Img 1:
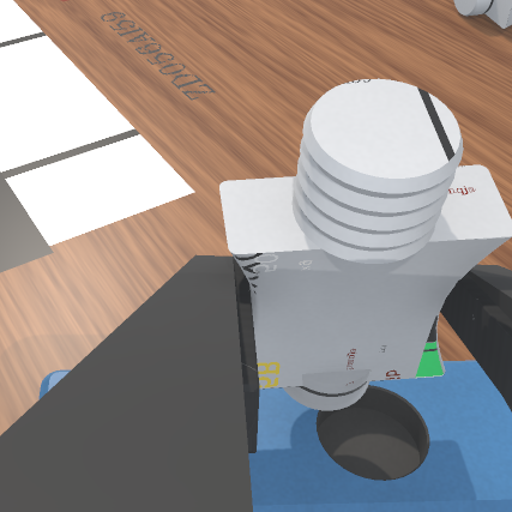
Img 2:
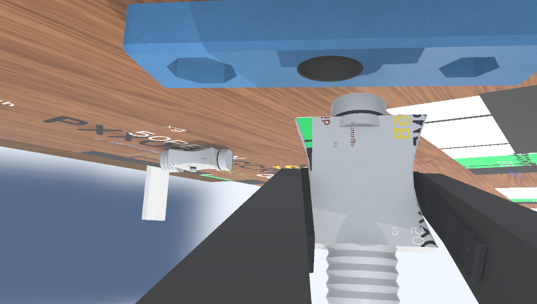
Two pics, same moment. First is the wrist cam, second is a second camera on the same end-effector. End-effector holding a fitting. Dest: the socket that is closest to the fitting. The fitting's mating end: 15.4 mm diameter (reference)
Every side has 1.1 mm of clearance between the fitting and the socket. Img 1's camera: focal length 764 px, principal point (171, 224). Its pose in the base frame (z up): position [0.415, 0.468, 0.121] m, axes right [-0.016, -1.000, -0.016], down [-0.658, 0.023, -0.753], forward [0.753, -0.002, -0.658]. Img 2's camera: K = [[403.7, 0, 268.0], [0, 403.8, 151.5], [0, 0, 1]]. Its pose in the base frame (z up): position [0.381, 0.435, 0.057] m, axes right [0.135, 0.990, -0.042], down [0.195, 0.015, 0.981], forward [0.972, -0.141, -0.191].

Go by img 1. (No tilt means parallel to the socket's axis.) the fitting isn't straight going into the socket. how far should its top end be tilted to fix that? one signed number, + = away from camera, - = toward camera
+8.2°
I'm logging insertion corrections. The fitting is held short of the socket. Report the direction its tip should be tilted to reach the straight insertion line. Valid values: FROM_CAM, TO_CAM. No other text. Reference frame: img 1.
TO_CAM
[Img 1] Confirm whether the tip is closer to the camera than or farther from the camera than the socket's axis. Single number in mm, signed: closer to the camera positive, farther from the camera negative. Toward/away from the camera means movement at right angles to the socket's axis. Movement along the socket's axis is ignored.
-3.1
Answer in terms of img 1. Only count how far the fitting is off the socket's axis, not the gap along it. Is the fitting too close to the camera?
No.
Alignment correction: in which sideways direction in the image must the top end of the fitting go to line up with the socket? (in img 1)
Left
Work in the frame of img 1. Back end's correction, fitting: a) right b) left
b
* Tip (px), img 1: (321, 369)
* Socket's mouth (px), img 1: (372, 430)
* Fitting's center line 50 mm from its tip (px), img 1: (378, 147)
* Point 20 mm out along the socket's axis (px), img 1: (393, 351)
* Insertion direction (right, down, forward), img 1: [0.02, 0.75, 0.66]
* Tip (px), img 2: (358, 104)
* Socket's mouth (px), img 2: (329, 69)
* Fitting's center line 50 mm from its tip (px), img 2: (362, 290)
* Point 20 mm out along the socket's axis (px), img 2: (328, 140)
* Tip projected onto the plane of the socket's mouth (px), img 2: (358, 78)
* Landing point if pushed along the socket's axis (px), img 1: (316, 398)
